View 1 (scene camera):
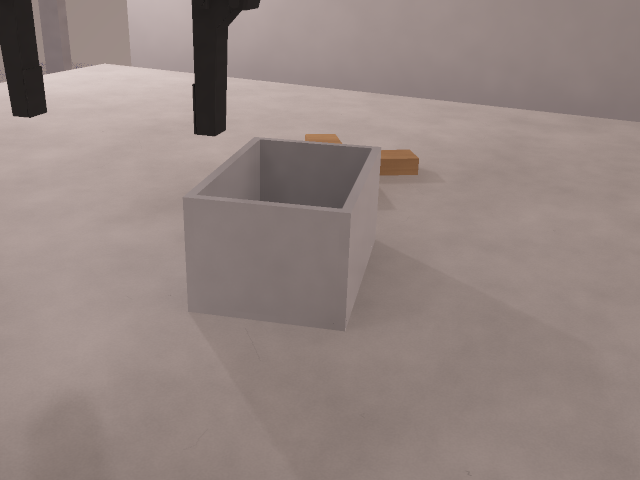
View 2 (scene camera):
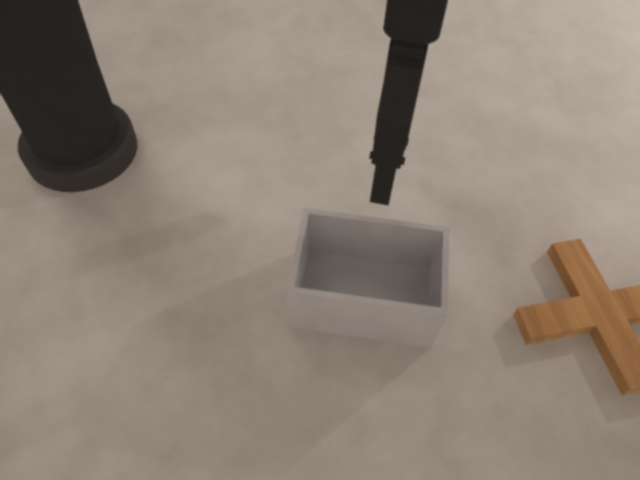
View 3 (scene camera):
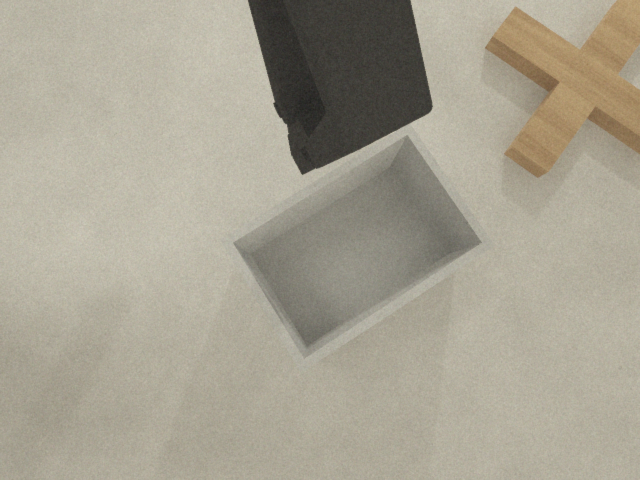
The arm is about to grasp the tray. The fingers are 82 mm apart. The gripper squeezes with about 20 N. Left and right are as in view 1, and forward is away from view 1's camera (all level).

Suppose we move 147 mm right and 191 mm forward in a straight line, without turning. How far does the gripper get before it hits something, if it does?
All the way
